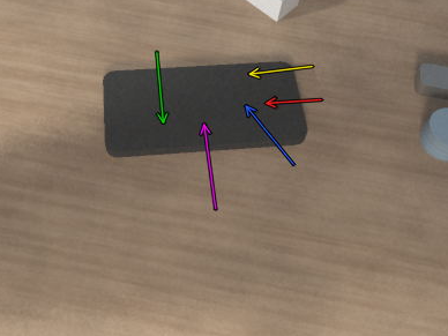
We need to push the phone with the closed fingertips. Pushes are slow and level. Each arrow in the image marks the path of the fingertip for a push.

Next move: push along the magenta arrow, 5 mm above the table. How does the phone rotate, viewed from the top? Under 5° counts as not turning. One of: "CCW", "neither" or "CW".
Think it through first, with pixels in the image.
The push goes from (215, 209) to (204, 124).
In the image, it goes mostly up.
The center of mass is at (203, 107).
The push's line passes through the center of mass.
Pushing up, through the center of mass, slides it with almost no turn.
Answer: neither
